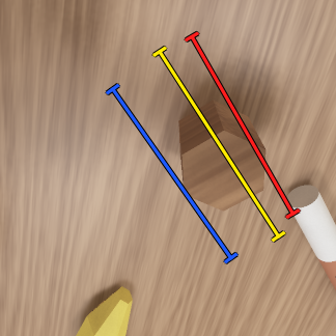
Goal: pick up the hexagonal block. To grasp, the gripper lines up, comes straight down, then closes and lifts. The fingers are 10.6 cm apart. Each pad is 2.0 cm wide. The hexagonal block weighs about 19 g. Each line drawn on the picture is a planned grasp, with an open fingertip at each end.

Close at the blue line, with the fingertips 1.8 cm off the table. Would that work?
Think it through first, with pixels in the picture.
Open fingertips: [112, 89] and [230, 258]
Way in: clear.
The fingers overlap it by 1.6 cm from their tips.
They only catch its edge, so the first finger pushes it aside.
Answer: No
